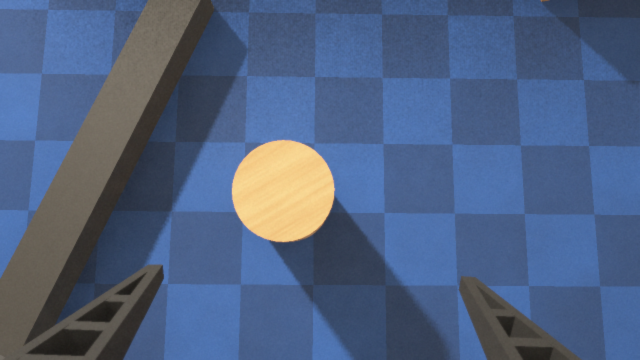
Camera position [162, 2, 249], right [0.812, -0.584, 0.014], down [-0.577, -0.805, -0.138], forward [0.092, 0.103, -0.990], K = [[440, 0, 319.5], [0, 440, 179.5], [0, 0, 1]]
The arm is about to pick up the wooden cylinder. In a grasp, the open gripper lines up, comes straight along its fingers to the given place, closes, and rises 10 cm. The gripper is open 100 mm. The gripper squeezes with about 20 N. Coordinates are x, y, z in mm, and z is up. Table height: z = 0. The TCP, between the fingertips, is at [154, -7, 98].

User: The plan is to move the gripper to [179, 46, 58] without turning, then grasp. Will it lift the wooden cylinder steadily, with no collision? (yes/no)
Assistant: no
